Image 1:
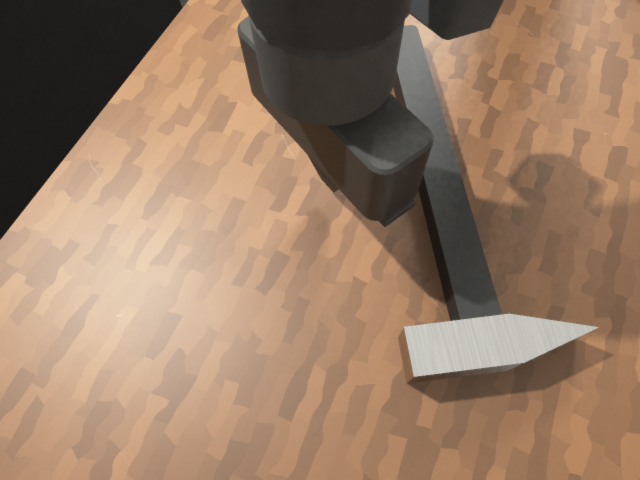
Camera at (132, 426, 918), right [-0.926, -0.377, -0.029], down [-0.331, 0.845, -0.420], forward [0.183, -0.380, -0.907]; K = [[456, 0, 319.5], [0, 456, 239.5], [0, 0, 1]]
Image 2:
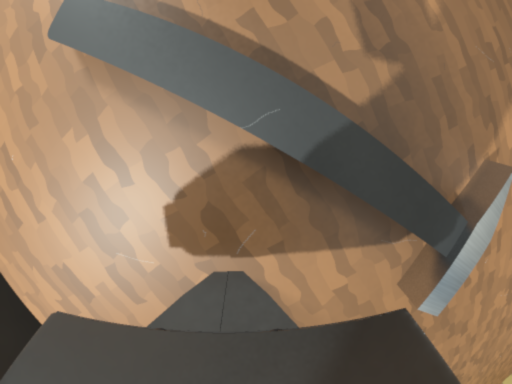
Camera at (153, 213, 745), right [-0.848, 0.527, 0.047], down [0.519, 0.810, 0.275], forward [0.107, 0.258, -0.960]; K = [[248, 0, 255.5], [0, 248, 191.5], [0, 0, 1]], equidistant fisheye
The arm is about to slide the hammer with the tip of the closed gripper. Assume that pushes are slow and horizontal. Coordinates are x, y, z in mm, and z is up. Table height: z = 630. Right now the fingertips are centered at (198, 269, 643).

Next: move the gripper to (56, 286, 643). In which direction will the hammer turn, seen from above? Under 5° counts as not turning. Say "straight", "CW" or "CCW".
CW

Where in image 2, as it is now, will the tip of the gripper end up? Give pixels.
(460, 159)

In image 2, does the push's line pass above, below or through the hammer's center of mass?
Above it

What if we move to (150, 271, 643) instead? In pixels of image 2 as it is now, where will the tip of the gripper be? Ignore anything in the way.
(315, 230)

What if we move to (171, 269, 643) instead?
(274, 249)
